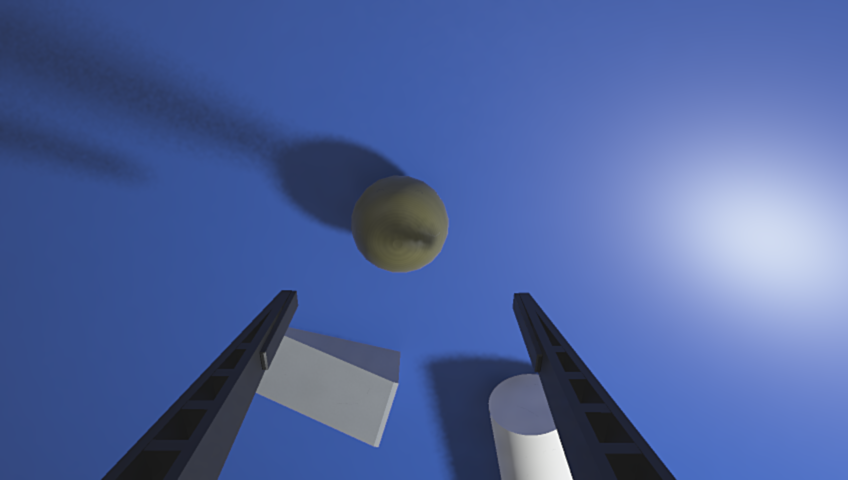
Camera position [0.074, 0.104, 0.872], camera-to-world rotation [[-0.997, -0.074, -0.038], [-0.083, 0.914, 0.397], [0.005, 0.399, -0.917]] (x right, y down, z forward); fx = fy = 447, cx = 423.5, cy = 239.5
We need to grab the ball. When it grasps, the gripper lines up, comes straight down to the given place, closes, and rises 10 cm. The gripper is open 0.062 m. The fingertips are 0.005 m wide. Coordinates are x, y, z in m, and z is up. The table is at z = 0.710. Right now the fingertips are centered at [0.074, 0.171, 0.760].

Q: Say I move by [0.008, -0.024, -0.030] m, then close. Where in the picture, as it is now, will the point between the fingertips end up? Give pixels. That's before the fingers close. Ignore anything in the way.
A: [390, 186]

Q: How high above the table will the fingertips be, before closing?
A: 0.021 m

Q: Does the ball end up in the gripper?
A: No
